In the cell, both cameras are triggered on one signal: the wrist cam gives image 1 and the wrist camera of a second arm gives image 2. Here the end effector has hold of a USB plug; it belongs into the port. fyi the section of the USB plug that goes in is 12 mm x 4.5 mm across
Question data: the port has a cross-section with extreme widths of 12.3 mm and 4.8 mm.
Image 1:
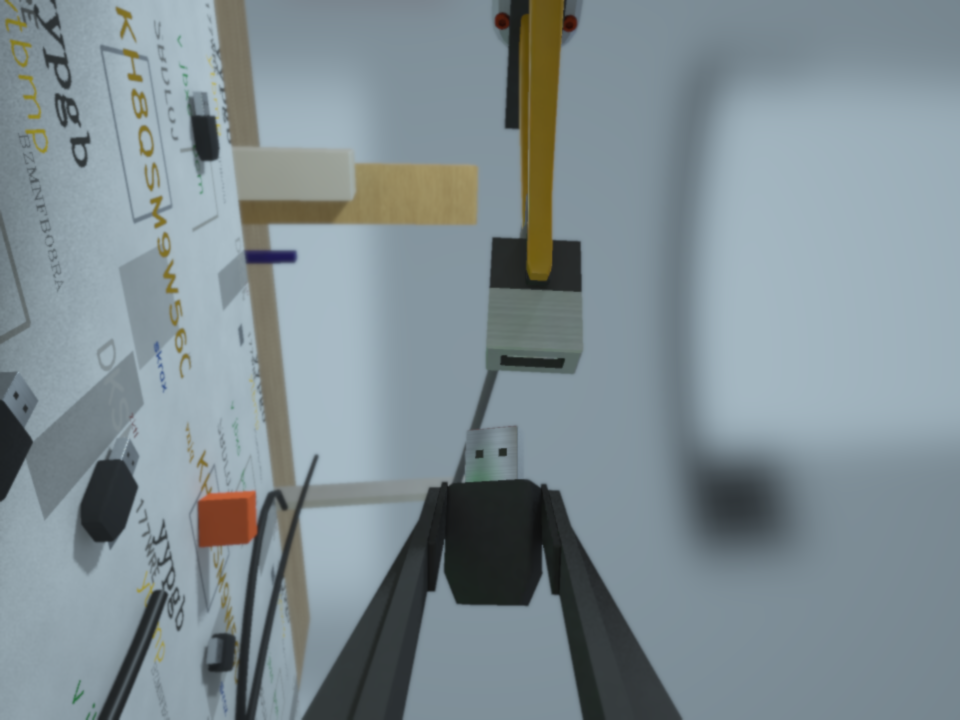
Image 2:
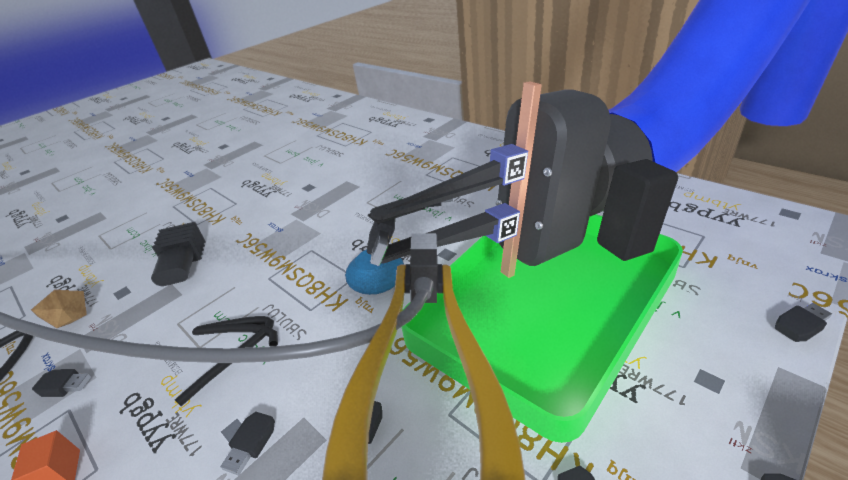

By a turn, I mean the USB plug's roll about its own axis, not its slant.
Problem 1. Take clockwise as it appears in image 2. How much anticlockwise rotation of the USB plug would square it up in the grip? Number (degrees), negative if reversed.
+21
